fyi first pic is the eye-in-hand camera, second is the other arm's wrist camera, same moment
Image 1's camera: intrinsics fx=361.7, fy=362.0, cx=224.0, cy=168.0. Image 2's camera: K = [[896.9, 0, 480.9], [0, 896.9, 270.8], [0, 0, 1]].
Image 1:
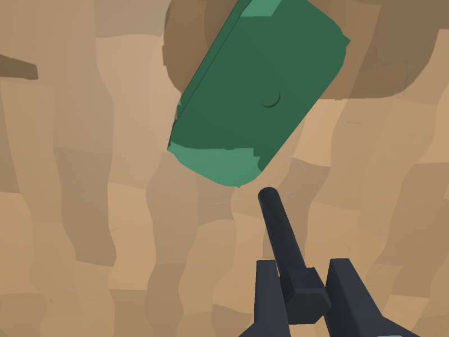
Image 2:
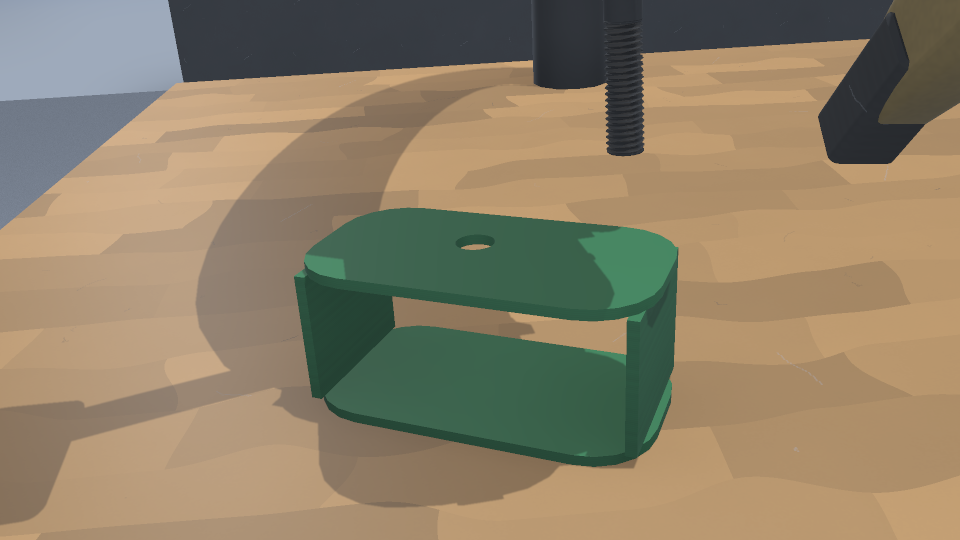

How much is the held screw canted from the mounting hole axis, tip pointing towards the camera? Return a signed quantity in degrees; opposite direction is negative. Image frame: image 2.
2

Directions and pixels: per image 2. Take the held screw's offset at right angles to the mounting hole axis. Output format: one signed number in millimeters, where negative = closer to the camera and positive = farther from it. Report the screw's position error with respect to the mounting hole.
8.7

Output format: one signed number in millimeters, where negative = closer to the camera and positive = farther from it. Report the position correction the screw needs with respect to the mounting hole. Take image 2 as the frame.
-8.7

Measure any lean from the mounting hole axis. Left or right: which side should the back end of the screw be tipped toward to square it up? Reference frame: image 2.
Right

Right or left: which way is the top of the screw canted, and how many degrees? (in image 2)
Left, 2 degrees
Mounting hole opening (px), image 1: [269, 97]
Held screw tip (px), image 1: [268, 195]
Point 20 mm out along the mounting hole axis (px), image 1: [275, 112]
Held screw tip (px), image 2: [625, 151]
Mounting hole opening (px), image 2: [475, 242]
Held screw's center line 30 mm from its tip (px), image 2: [623, 33]
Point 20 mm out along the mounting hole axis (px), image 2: [470, 169]
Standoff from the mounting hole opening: 20.8 mm
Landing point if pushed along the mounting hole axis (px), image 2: [624, 225]
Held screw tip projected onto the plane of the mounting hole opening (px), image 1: [262, 173]

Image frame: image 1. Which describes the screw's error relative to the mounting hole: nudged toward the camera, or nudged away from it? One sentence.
It's nudged away from the camera.

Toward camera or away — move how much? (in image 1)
38.1 mm toward the camera.
